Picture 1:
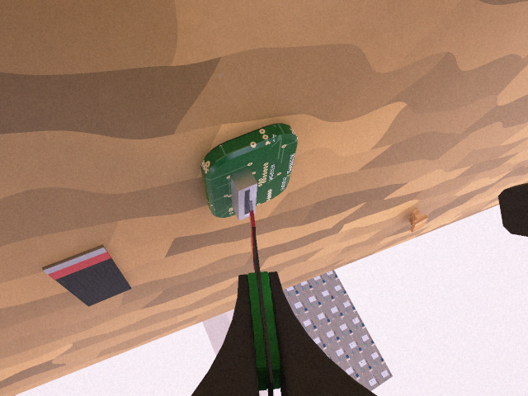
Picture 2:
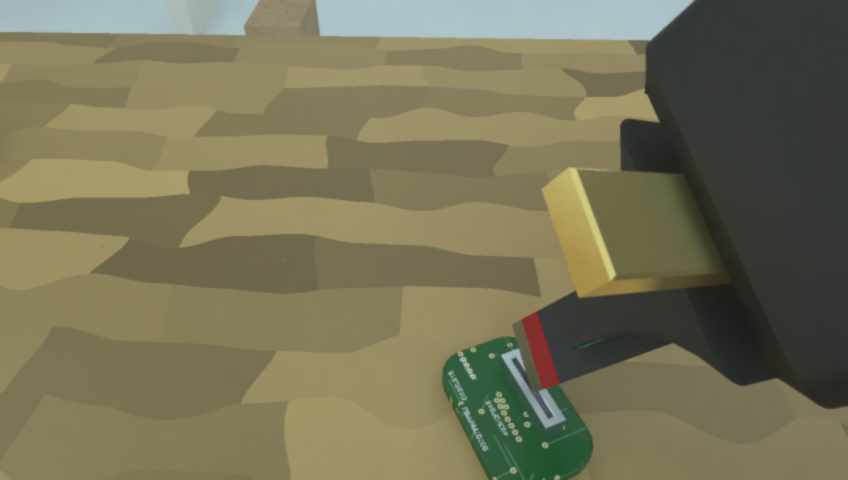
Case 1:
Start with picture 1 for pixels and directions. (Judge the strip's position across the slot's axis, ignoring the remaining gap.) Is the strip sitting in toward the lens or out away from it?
out
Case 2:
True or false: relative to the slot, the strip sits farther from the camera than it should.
True
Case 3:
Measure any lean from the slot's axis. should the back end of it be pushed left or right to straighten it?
right
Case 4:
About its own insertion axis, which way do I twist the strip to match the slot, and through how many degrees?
Counterclockwise, through 4 degrees.
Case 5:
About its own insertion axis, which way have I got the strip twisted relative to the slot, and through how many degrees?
Clockwise, through 4 degrees.
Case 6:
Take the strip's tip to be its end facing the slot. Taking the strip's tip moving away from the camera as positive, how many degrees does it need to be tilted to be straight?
-29°
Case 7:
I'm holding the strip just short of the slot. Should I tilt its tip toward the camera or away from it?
Toward the camera.
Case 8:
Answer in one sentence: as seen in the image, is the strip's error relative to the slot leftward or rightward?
Its error is leftward.
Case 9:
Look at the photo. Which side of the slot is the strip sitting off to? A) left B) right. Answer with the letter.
A
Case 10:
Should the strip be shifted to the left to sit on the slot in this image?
No
